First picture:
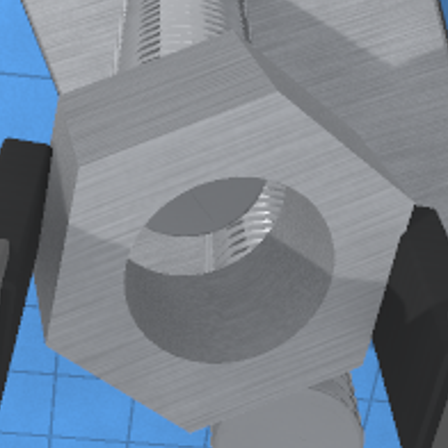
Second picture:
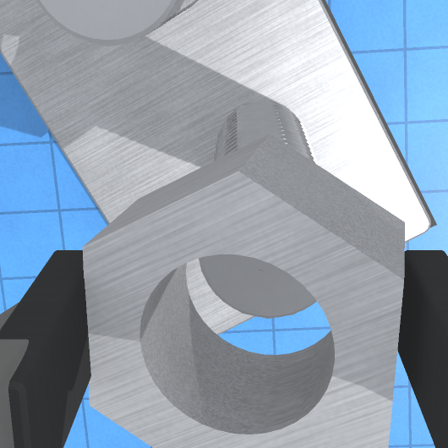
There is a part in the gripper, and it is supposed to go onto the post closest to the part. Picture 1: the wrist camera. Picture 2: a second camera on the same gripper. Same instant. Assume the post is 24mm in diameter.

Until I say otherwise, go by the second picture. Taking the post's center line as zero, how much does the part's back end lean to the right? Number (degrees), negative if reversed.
-12
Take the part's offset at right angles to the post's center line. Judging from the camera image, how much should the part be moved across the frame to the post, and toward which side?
1.1 mm toward the right
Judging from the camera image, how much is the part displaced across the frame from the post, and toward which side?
1.1 mm toward the left
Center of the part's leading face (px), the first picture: [193, 193]
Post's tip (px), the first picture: [185, 163]
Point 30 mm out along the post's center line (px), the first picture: [185, 269]
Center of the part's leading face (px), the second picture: [265, 280]
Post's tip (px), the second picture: [270, 254]
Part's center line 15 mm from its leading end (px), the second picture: [244, 327]
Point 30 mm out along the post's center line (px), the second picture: [277, 344]
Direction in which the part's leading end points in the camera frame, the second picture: [0.20, -0.29, 0.94]
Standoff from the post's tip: 9.9 mm
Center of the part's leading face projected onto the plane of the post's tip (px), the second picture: [264, 255]
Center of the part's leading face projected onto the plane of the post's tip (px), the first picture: [193, 162]
